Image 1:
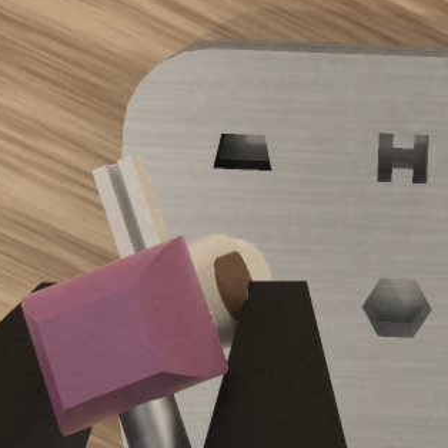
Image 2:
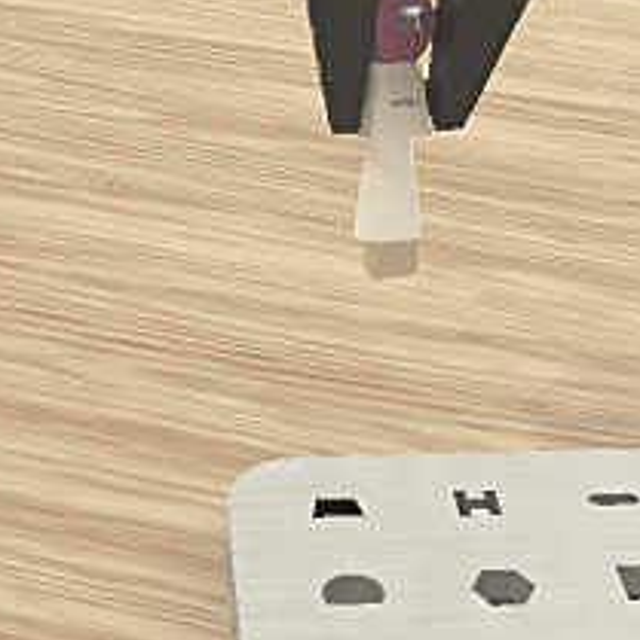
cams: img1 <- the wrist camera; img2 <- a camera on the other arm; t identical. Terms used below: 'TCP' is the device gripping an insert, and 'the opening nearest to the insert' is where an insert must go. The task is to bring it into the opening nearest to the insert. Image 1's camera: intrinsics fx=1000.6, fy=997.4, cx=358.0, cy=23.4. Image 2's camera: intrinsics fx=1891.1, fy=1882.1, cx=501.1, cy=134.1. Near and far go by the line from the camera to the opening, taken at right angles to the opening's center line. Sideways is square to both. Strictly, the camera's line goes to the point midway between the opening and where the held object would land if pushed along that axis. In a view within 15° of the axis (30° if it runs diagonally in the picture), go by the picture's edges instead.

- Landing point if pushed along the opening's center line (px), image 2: (368, 516)

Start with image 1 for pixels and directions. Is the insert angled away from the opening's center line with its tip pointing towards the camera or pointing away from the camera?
Away

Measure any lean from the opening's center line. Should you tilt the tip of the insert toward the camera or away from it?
toward
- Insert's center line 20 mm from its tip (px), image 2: (389, 139)

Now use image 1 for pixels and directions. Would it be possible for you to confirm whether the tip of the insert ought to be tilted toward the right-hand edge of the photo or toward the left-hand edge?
It ought to be tilted toward the left-hand edge.

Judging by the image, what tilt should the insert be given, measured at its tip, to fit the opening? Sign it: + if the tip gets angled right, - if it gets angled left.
-8°
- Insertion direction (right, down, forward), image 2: [-0.10, 0.92, 0.39]
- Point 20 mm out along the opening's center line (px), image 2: (345, 396)
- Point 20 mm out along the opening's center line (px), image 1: (219, 191)

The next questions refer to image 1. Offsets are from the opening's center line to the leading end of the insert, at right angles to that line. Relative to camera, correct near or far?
Near
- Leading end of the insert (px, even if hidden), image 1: (228, 281)
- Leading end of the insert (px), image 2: (387, 276)
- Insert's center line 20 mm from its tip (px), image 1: (185, 303)
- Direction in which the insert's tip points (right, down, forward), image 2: [-0.02, 0.99, 0.13]

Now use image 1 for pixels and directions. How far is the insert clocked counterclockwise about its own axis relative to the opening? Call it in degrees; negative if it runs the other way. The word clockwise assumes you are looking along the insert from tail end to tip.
23

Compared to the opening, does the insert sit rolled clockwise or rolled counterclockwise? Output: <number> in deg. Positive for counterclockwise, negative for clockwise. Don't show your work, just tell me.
23
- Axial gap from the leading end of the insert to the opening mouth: 41.8 mm
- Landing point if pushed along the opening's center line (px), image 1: (274, 172)
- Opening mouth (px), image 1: (242, 152)
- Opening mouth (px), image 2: (337, 507)
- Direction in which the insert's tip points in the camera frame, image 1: [0.04, 0.17, 0.98]

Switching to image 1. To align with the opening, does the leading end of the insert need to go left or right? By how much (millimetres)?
5.2 mm left

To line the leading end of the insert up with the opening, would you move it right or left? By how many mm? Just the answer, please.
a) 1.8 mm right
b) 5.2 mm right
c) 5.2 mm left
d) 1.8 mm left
c
